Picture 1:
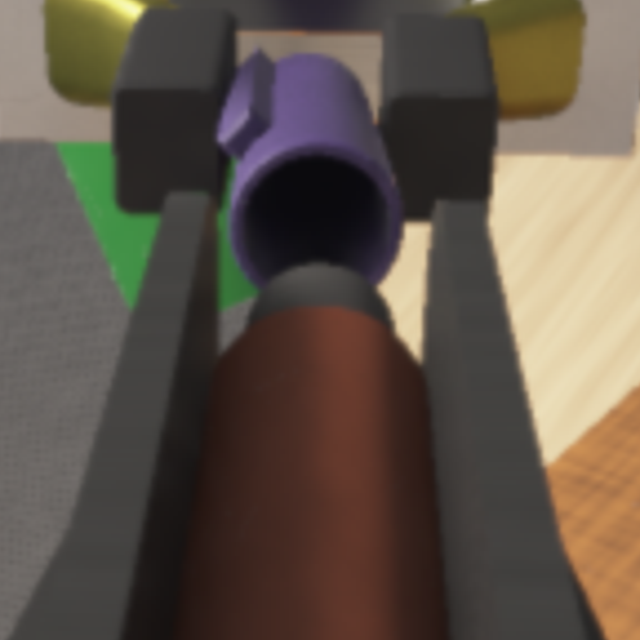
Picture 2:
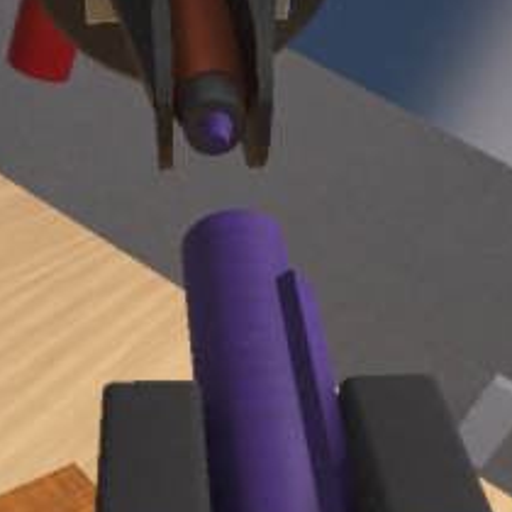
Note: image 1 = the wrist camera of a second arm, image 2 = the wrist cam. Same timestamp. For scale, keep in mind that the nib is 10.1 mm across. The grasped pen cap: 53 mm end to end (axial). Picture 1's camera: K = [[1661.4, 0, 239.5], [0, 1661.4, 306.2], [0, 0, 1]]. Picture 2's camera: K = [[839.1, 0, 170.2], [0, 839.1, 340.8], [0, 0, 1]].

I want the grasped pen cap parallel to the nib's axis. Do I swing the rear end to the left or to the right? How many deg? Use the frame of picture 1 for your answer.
Right, 2°

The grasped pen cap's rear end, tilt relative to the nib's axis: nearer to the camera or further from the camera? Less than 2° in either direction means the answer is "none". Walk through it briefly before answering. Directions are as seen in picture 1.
Leading end at (316,228)
50 mm back along its center line: (307,120)
If it were straight, that would be at (324,27)
The difference has a component of 90.2 px further from the camera
At about 9.24 px/mm, that's 90.2 / 9.24 = 9.8 mm
Its rear end leans asin(9.8 / 50) = 11° that way, so its leading end points nearer to the camera
Final answer: Further

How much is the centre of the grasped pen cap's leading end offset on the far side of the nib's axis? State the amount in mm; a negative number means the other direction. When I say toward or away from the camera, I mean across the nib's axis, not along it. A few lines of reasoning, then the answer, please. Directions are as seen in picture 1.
Picture 1: leading end at (316,228), nib at (321,293)
Picture 2: leading end at (231,245), nib at (217,145)
Let g be the gap along the axis, d the offset away from picture 1's camera, and s the offset to the right in picture 1
s ≈ -0.5 mm
In picture 1 it looks 4.9 mm out along the axis: 0.44 g - 0.9 d - 0.01 s = 4.9
In picture 2 it looks 12.8 mm out along the axis: 0.47 g + 0.87 d - 0.14 s = 12.8
Solving: g = 19.5 mm, d = 4.1 mm
Final answer: 4.1

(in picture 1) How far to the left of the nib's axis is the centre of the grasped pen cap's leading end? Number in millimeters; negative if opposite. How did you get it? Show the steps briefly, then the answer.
Leading end at (316,228), nib at (321,293)
Gap along the axis ≈ 19.5 mm
Pushed straight on, it lands at (311,351)
Its miss has a component of 8.3 px to the left
Scale that way ≈ 15.54 px/mm
Offset = 8.3 / 15.54 = 0.5 mm
Final answer: 0.5
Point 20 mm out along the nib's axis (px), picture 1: (325,174)
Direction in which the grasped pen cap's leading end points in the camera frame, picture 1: [-0.03, 0.27, -0.96]
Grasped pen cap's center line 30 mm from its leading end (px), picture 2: (262,445)
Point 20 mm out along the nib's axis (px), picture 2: (229,220)
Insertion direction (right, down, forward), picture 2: [-0.03, -0.65, 0.76]
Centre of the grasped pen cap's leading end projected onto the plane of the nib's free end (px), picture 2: (220,171)
